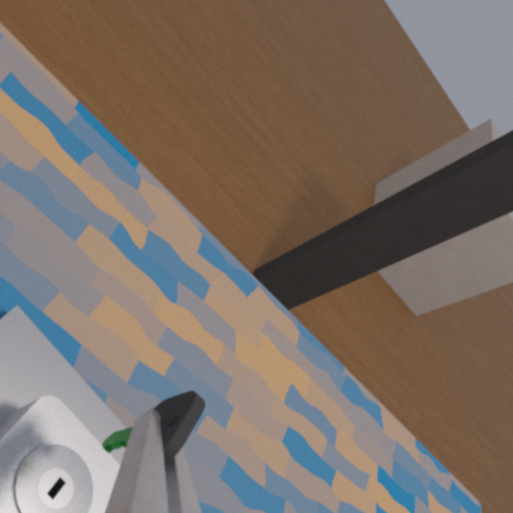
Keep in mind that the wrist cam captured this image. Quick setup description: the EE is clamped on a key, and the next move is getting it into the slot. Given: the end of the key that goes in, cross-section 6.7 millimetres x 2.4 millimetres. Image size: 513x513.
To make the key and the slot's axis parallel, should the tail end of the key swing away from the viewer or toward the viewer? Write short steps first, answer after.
If it were straight, the key would be seen about 35° from end-on
It's seen about 29° from end-on
Its tail end leans 35 - 29 = 6° toward the viewer, so its leading end points away from the viewer
So: Away
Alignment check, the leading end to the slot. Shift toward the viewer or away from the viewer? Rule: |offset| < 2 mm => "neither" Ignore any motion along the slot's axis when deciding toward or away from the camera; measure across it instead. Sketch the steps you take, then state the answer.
Leading end at [106, 444], slot at [56, 488]
Gap along the axis ≈ 23.0 mm
Pushed straight in, it lands at [67, 456]
Its miss has a component of 17.8 px away from the viewer
Scale that way ≈ 2.72 px/mm
Offset = 17.8 / 2.72 = 6.5 mm
So: Toward
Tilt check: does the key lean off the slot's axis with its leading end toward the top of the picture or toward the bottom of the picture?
Up
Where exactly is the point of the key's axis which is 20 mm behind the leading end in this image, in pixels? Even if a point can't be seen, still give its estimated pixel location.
[141, 435]
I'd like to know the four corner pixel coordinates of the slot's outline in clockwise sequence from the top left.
[59, 476], [66, 482], [52, 500], [46, 493]
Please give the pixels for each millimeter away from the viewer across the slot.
2.8
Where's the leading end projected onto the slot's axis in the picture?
[95, 479]
